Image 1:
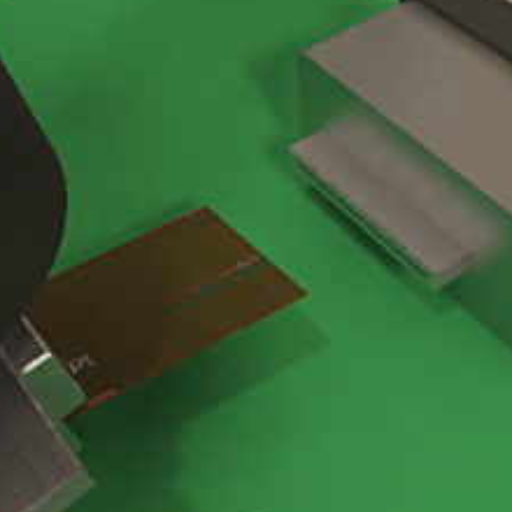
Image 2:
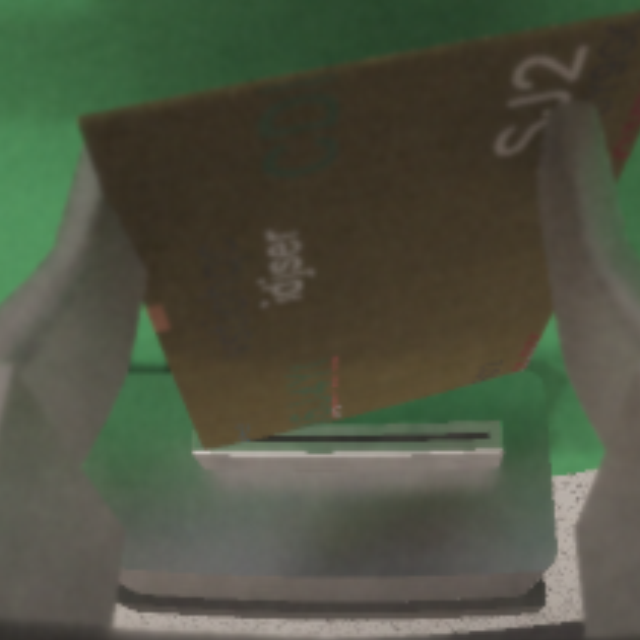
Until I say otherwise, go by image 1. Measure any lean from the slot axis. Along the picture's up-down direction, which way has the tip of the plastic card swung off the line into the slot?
Downward

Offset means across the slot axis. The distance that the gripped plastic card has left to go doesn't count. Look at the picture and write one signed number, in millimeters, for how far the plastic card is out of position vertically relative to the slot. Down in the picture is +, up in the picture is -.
-6.7 mm

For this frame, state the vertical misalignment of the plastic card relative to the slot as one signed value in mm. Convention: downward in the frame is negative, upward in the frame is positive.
+6.7 mm

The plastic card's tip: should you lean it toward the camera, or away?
away

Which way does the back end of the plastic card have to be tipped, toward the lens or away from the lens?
Toward the lens
